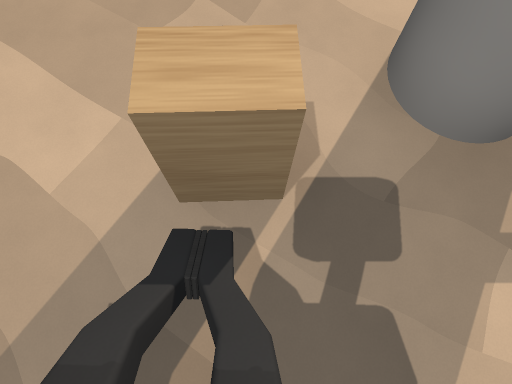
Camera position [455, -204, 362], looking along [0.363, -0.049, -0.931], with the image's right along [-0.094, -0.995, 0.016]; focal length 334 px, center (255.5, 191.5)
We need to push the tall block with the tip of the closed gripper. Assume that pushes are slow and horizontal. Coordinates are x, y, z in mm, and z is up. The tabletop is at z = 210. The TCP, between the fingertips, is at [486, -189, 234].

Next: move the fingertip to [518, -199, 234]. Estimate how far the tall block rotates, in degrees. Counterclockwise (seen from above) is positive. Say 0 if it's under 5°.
0
